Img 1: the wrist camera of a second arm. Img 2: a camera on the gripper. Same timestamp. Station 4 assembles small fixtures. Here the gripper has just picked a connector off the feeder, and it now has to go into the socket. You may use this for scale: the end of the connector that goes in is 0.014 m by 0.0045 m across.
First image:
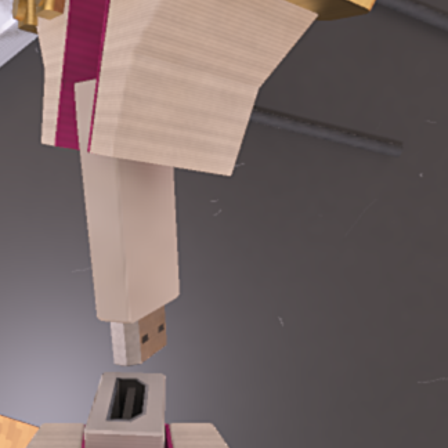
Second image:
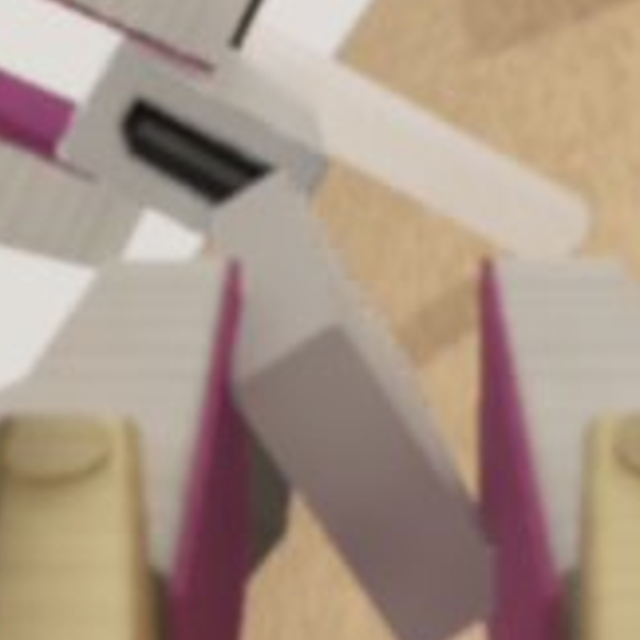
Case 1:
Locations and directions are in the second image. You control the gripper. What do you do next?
Swing the connector's rear end 2.5° left and 3.6° to the far side, pivoting on its tip. Twist it 27.2° counterclockwise, as seen from its rear end. Move the connector 9.0 mm left and 7.9 mm to the near side. Then slide it straight in.
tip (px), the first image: (144, 353)
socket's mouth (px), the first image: (129, 398)
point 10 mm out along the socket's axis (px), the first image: (129, 343)
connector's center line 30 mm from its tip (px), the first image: (132, 191)
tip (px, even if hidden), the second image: (299, 255)
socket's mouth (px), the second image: (194, 159)
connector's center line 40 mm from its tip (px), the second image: (359, 444)
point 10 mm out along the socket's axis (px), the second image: (190, 192)
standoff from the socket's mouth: 3.5 mm
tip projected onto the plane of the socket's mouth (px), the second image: (297, 241)
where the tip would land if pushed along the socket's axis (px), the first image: (144, 369)

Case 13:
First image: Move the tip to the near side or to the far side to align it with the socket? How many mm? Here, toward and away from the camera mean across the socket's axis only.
near side, 11.7 mm

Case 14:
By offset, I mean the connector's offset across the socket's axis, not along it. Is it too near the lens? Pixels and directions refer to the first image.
No
